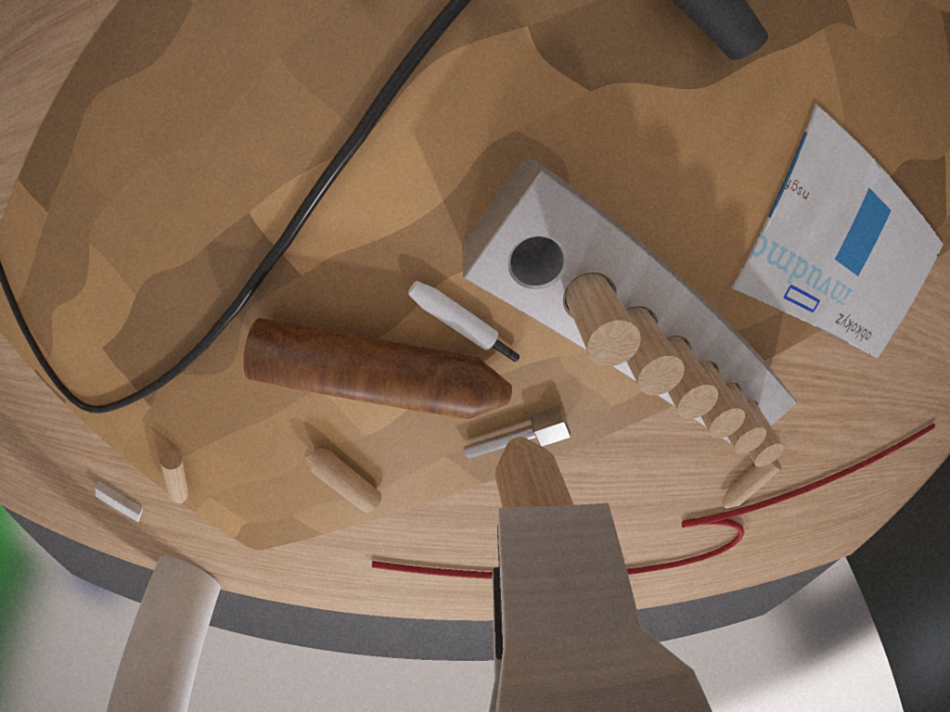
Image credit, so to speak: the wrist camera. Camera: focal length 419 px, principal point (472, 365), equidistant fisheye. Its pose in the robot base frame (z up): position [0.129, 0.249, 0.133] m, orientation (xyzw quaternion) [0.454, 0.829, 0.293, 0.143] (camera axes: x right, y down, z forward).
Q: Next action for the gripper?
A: Tilt the gripped shaft's rear end 7° left and 9° away from the camera, pivoting on its tip. Move the gripped shaft 16 mm right and 27 mm toward the camera. Then push it straight in.
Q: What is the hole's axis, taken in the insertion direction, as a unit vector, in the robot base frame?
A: [0.00, 0.00, -1.00]
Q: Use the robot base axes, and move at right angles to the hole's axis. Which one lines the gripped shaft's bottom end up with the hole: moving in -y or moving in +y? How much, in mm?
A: 10 mm -y
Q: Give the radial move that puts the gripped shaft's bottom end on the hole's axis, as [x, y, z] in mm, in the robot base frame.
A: [-30.2, -9.9, 0.0]
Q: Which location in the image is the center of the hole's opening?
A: (537, 262)
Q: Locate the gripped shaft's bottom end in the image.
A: (518, 447)
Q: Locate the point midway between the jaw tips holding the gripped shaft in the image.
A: (543, 547)
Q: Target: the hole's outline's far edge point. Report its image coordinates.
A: (542, 286)
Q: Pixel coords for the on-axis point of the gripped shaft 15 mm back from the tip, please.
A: (531, 489)
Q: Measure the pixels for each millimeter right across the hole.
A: 3.5
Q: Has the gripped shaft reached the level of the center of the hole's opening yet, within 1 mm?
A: No
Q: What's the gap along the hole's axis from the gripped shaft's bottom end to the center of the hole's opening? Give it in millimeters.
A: 40 mm
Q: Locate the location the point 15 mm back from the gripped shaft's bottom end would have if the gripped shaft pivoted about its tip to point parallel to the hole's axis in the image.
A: (525, 497)
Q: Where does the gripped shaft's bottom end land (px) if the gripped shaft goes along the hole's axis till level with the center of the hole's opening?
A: (504, 351)
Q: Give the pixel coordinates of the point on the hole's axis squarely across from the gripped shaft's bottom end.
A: (569, 344)
